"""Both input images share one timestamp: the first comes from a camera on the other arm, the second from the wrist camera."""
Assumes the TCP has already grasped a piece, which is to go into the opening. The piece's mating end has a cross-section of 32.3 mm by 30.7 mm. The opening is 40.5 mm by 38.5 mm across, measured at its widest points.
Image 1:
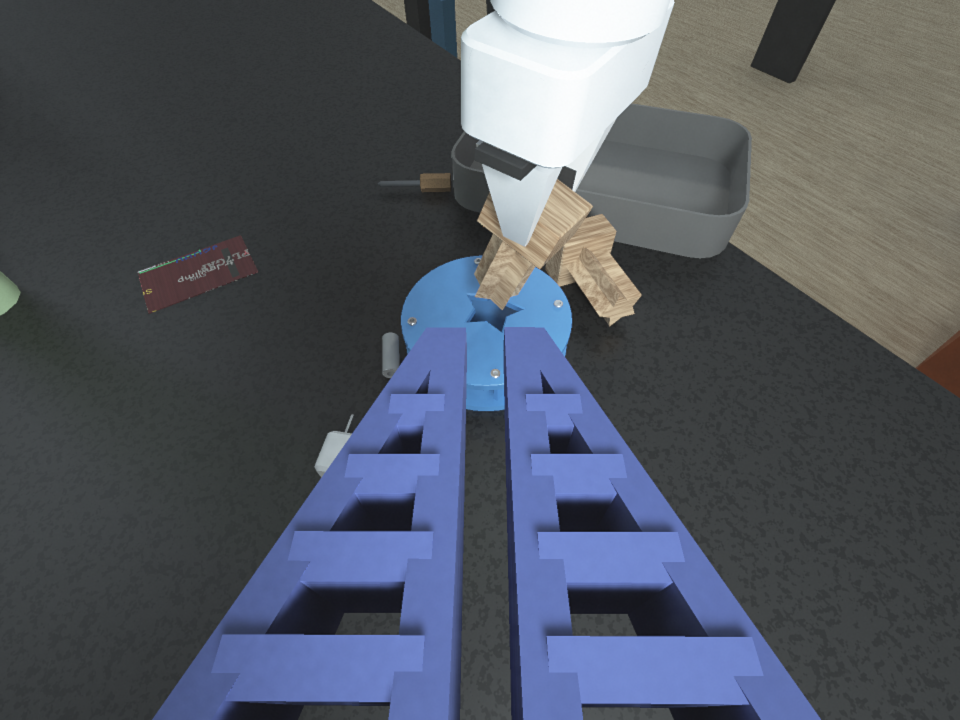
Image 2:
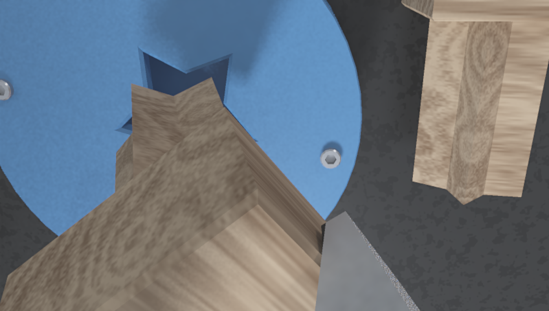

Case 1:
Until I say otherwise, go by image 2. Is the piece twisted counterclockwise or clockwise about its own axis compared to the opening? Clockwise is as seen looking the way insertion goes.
counterclockwise

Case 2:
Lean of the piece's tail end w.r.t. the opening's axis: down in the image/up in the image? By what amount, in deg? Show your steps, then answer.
Tip at (176, 128)
50 mm back along its center line: (200, 251)
If it were straight, that would be at (105, 222)
The difference has a component of 35.6 px down in the image
At about 4.92 px/mm, that's 35.6 / 4.92 = 7.2 mm
Its tail end leans asin(7.2 / 50) = 8° that way, so its tip points up in the image
Answer: 8° down

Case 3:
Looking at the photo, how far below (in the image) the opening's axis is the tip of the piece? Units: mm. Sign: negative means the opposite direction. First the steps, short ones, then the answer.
Tip at (176, 128), opening at (185, 113)
Gap along the axis ≈ 16.5 mm
Pushed straight in, it lands at (190, 110)
Its miss has a component of 2.4 px up in the image
Scale that way ≈ 3.24 px/mm
Offset = 2.4 / 3.24 = 0.7 mm
Answer: -0.7

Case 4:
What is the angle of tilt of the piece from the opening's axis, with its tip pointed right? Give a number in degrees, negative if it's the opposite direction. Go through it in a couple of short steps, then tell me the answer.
Tip at (176, 128)
50 mm back along its center line: (200, 251)
If it were straight, that would be at (105, 222)
The difference has a component of 85.9 px right
At about 5.56 px/mm, that's 85.9 / 5.56 = 15.4 mm
Its tail end leans asin(15.4 / 50) = 18° that way, so its tip points left
Answer: -18
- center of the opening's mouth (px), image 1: (492, 307)
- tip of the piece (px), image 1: (494, 289)
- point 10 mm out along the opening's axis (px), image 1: (492, 297)
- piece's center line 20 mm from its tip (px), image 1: (505, 269)
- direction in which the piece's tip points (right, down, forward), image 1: [-0.33, 0.52, 0.79]
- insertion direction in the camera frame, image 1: [0.01, 0.58, 0.82]
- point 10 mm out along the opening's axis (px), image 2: (177, 123)
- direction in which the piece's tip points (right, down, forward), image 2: [-0.25, -0.49, 0.83]
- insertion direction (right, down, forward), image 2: [0.06, -0.37, 0.93]
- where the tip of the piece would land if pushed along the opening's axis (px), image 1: (493, 306)
